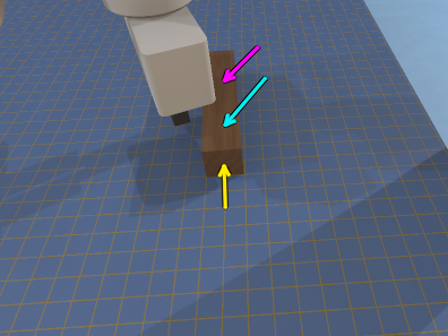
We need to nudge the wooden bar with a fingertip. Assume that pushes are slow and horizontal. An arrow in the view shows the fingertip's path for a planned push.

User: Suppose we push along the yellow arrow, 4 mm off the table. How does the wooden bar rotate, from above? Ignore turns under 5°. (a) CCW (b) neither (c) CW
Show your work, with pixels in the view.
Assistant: The push goes from (225, 207) to (224, 166).
In the view, it goes mostly up.
The center of mass is at (221, 105). Projected to the push's height, it's at (222, 114).
The push's line passes through the center of mass.
Pushing up, through the center of mass, slides it with almost no turn.
Answer: b
